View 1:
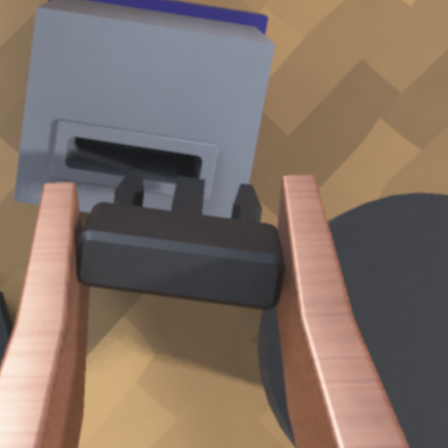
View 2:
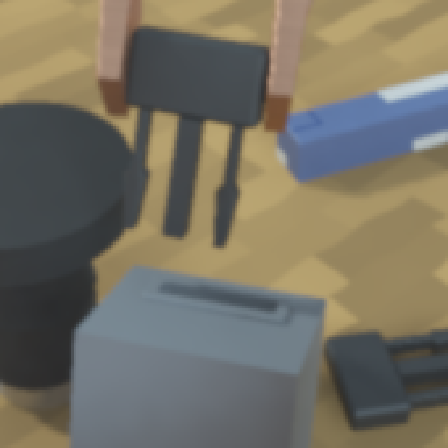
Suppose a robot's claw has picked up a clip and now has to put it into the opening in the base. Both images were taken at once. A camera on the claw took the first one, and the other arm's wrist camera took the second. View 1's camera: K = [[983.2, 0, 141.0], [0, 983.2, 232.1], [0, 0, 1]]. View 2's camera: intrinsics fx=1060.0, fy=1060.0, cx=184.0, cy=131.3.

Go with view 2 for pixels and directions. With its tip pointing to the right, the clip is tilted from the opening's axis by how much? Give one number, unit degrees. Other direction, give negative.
-4

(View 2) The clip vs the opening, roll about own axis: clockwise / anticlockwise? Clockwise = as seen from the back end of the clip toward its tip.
Anticlockwise

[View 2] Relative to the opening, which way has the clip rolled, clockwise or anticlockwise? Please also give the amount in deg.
Anticlockwise, 2 degrees

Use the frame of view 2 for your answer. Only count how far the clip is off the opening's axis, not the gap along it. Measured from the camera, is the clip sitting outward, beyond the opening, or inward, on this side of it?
Outward

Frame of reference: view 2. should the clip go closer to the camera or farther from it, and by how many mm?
closer to the camera, 3.4 mm

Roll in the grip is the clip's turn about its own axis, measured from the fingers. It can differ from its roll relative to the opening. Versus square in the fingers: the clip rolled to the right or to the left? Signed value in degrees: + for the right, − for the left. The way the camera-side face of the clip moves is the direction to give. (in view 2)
-9

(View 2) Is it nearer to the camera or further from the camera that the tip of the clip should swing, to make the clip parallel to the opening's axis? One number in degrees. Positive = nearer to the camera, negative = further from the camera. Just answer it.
-1
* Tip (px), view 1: [189, 190]
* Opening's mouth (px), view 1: [133, 161]
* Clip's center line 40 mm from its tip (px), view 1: [178, 269]
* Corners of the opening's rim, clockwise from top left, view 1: [68, 135], [203, 156], [198, 188], [64, 167]
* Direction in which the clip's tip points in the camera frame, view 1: [0.08, -0.30, 0.95]
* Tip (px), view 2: [175, 235]
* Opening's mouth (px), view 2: [218, 296]
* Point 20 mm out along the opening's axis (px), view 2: [226, 204]
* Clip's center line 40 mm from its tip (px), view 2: [202, 44]
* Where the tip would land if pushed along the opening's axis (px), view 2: [171, 286]
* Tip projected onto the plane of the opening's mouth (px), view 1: [188, 176]
